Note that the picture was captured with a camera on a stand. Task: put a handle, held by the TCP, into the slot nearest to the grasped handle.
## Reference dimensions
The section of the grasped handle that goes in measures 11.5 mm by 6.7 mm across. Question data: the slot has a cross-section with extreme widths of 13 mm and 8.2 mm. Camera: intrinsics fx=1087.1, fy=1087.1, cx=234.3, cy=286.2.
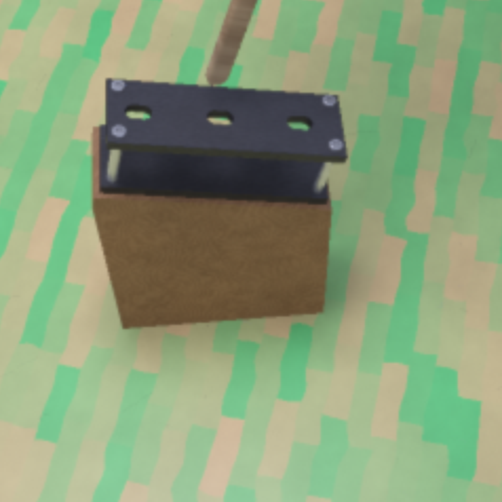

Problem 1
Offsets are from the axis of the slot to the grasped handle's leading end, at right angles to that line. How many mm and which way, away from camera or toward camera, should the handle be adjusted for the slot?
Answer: 11.3 mm toward the camera.
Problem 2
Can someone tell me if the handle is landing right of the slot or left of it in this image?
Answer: It's landing left of it.
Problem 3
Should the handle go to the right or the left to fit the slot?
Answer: It should go to the right.
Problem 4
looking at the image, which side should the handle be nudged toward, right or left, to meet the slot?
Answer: right
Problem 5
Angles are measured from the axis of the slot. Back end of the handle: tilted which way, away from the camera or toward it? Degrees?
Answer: Away from the camera, 11°
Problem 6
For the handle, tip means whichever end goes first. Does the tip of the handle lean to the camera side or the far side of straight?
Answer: It leans to the camera side, by 11°.
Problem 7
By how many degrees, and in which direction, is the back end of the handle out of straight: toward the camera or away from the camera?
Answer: 11°, away from the camera
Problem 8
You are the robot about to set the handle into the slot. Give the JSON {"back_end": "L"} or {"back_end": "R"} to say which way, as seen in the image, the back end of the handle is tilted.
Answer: {"back_end": "R"}
